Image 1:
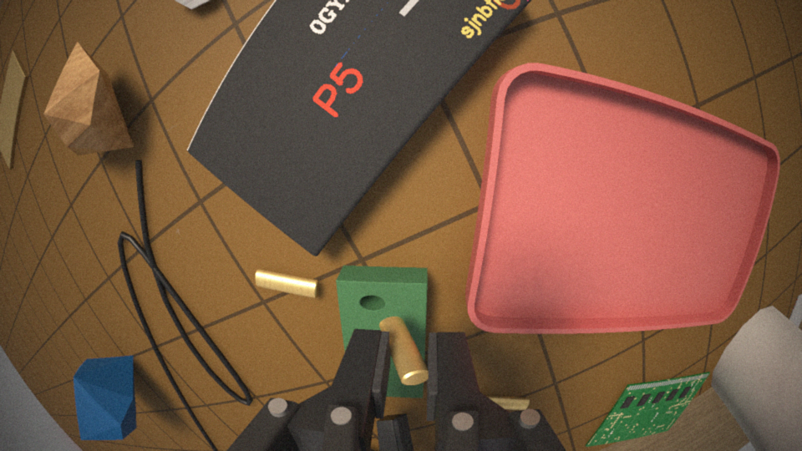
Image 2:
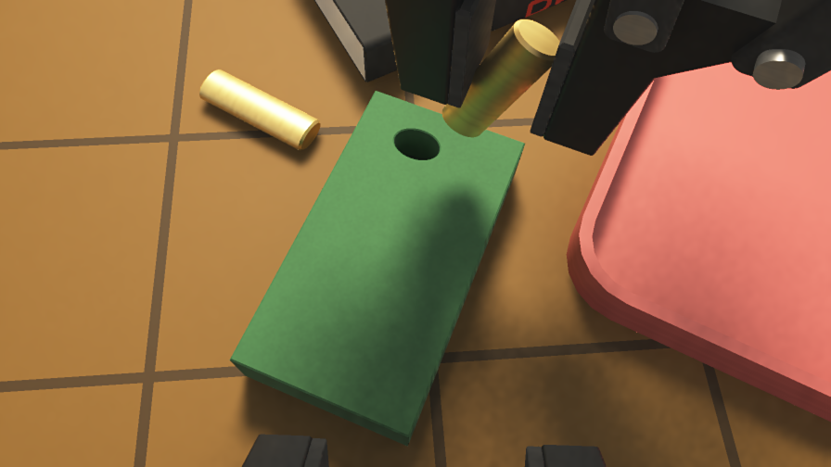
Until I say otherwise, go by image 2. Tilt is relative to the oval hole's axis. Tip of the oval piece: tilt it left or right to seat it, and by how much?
Right by 19°
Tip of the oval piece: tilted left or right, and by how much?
Left by 19°
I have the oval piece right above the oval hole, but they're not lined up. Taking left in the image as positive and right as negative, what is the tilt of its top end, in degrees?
-19°
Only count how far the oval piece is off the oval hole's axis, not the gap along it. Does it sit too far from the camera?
No.
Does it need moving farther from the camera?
Yes.
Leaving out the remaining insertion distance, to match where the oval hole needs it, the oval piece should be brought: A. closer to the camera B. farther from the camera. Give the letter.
B
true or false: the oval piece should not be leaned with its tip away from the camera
true
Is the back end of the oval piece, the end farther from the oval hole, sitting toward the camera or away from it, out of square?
Toward the camera
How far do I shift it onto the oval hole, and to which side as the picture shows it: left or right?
8 mm to the left
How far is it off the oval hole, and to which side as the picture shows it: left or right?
8 mm to the right
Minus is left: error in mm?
8 mm
